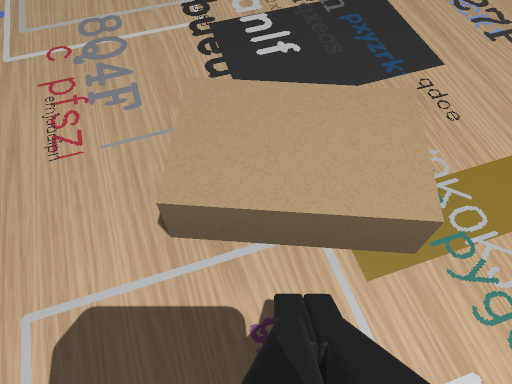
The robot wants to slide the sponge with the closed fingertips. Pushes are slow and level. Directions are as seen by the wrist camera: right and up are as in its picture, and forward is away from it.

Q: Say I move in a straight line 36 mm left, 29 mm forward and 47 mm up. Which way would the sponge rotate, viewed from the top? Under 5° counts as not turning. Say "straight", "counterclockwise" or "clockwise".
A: clockwise

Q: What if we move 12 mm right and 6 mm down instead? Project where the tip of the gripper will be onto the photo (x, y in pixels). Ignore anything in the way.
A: (337, 331)
